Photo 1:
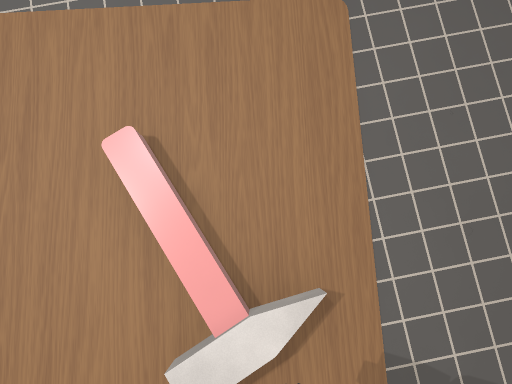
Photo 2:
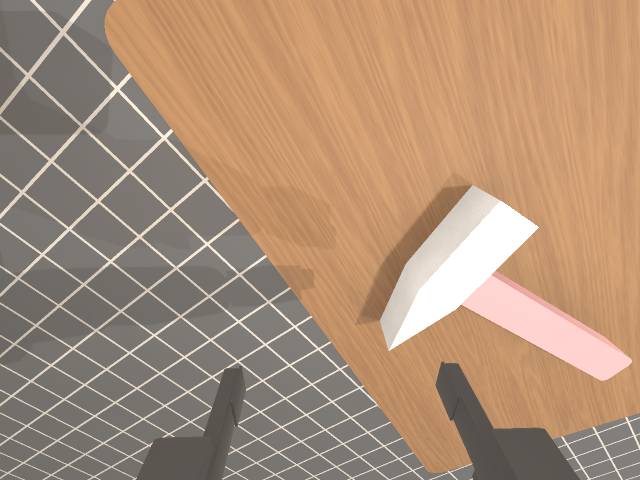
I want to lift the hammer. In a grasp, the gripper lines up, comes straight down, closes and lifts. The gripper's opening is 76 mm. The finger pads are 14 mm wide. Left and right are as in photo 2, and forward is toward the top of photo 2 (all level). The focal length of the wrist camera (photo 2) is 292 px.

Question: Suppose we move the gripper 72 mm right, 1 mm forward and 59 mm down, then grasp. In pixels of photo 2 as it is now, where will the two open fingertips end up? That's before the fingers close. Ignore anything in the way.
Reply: (391, 284) and (521, 281)

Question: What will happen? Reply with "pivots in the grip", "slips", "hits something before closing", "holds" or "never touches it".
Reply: holds
